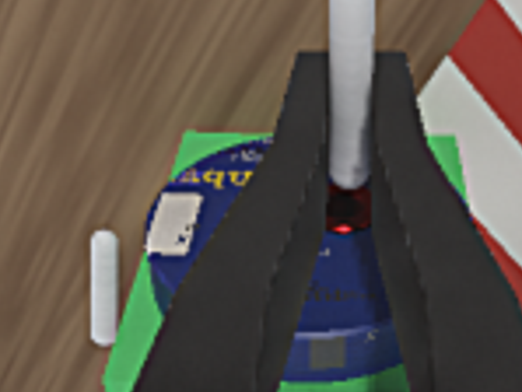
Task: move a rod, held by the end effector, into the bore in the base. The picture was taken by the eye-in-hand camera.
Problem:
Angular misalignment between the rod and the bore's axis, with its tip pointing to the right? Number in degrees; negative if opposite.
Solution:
0

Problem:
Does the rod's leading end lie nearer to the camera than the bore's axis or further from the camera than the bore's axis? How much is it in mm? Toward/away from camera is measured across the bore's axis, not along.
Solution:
2.4 mm further

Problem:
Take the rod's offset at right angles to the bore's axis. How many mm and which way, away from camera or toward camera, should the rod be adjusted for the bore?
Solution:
2.4 mm toward the camera.
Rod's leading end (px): (349, 184)
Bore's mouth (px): (341, 204)
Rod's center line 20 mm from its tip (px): (350, 94)
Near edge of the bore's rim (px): (341, 216)
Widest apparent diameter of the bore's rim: 41 px
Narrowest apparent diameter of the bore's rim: 24 px
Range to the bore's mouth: 16.0 cm
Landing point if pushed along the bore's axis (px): (348, 196)
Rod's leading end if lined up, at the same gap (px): (341, 192)
